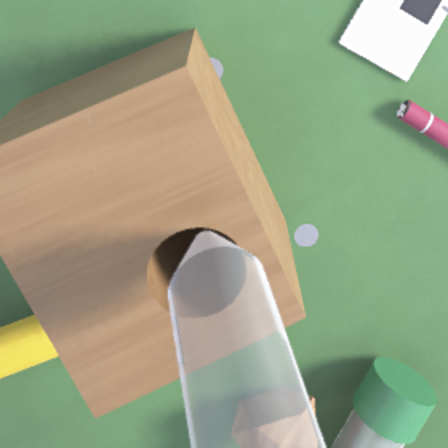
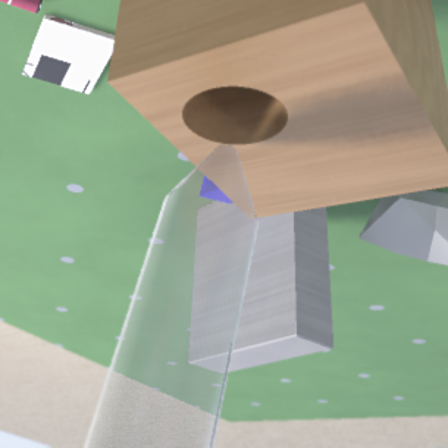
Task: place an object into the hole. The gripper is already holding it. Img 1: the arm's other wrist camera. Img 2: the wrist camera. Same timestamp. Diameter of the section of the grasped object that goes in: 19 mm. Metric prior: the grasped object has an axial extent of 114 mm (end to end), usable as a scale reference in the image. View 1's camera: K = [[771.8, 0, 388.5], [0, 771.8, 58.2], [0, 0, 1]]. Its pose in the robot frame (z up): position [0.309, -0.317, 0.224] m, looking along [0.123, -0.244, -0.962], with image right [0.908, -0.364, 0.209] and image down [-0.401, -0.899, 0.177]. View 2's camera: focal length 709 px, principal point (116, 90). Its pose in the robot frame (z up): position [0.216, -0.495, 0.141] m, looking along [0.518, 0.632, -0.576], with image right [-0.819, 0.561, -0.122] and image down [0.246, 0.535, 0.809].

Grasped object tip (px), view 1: (205, 240)
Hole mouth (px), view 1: (197, 273)
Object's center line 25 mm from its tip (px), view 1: (224, 313)
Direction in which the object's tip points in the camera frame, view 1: [-0.35, -0.35, 0.87]
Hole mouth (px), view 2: (234, 117)
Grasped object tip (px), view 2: (226, 151)
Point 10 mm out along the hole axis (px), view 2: (233, 159)
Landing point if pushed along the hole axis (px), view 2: (227, 140)
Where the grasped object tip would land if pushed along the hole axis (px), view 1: (205, 234)
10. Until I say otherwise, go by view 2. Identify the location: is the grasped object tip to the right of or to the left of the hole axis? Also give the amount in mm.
1.3 mm left
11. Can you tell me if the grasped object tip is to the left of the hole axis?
Yes
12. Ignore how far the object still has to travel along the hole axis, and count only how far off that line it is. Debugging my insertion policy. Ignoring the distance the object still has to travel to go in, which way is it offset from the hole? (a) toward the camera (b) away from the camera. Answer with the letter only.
b
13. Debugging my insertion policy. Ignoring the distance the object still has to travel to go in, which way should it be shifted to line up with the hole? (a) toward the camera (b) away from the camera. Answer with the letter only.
a
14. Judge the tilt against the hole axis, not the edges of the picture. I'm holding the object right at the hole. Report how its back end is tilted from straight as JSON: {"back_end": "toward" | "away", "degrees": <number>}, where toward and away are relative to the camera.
{"back_end": "toward", "degrees": 9.7}
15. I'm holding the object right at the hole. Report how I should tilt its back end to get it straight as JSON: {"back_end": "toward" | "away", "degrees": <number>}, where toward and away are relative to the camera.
{"back_end": "away", "degrees": 9.7}
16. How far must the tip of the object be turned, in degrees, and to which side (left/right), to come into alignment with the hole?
9.5 degrees, left
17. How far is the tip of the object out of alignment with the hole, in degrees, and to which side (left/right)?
9.5 degrees, right
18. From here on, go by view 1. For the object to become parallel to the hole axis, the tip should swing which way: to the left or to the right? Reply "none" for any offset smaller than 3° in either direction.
Right
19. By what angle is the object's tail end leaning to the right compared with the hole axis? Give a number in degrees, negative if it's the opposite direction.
+9.4
